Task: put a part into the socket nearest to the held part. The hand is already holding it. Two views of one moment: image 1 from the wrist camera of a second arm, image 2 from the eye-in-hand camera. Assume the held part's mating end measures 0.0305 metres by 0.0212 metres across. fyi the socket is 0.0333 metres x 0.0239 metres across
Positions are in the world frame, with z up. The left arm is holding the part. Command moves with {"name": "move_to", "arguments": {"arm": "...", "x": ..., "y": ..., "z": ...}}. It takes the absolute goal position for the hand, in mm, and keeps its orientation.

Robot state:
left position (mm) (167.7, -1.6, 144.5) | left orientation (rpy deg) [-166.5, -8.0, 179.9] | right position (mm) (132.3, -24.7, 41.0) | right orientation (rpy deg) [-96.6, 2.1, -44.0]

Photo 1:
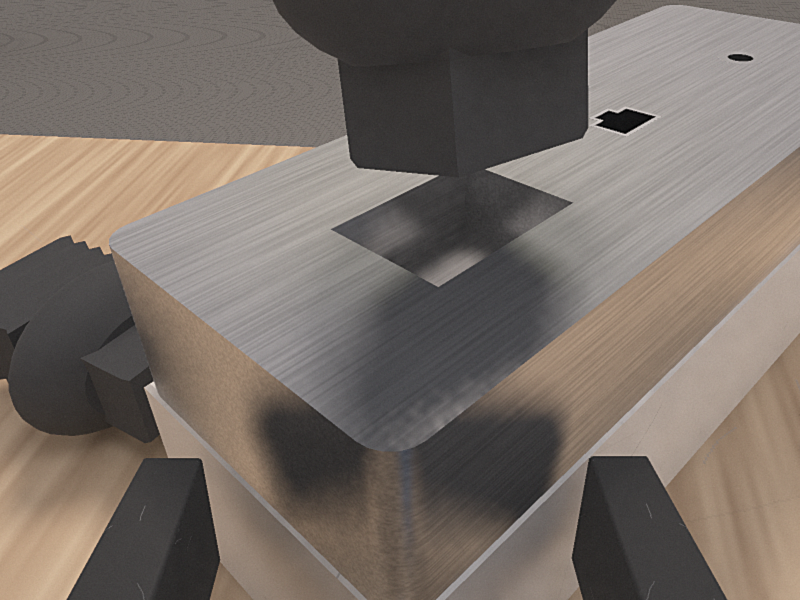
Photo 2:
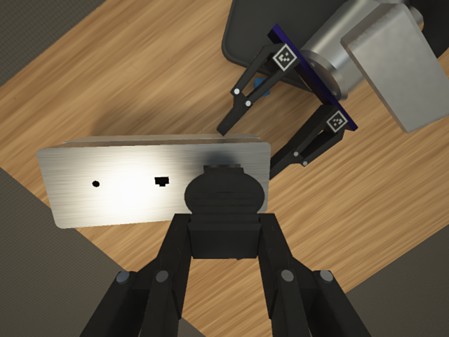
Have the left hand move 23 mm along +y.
{"name": "move_to", "arguments": {"arm": "left", "x": 167.7, "y": 21.4, "z": 144.5}}

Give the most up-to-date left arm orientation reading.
[-166.5, -8.0, 179.9]

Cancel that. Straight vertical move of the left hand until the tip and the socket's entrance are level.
{"name": "move_to", "arguments": {"arm": "left", "x": 167.7, "y": -1.6, "z": 132.2}}
